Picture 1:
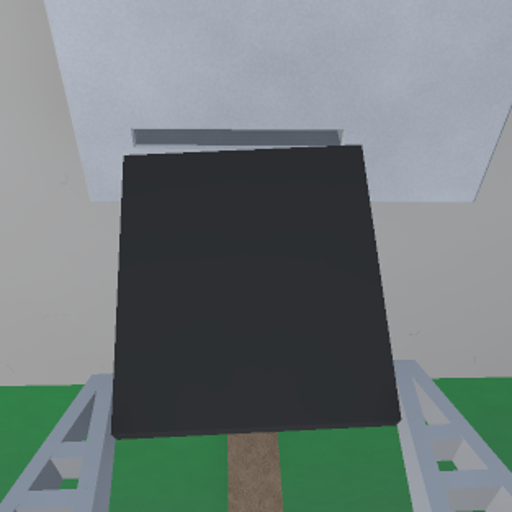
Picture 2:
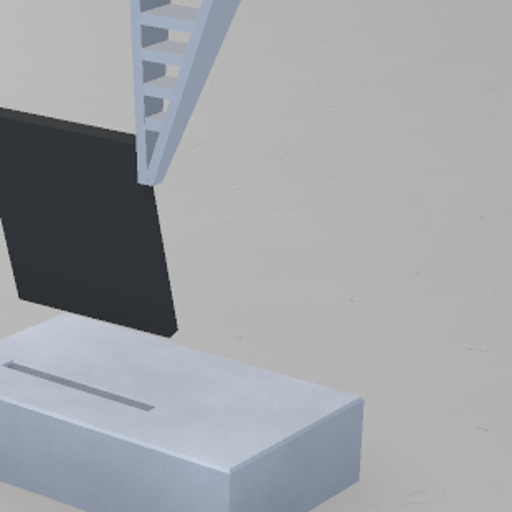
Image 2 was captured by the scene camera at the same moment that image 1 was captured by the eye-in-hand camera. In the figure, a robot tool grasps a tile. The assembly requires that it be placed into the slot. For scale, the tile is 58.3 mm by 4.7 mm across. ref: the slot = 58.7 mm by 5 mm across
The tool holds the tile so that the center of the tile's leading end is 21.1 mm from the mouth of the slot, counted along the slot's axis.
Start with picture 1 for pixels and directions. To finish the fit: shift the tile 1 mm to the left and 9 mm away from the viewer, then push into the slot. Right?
No. Swing the tile's back end 17.1 deg toward the viewer, pivoting on its leading end. Roll it 3.2 deg clockwise, as seen from its back end. Then make that move, and guide it straight in.
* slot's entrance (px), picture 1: (239, 138)
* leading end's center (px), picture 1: (243, 155)
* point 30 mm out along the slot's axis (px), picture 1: (242, 206)
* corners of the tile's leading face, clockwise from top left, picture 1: (123, 154), (361, 143), (358, 156), (127, 166)
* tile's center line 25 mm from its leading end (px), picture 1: (247, 243)
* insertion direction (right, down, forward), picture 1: [-0.04, -0.77, 0.63]
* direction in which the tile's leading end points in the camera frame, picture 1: [-0.05, -0.92, 0.38]
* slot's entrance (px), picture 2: (78, 384)
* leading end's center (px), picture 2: (97, 314)
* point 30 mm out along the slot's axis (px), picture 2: (78, 295)
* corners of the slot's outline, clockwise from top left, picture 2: (3, 365), (13, 360), (157, 405), (147, 410)
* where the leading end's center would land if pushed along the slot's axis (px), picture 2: (96, 376)
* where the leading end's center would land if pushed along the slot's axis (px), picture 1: (241, 109)
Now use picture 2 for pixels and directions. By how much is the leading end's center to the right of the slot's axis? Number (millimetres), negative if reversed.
6
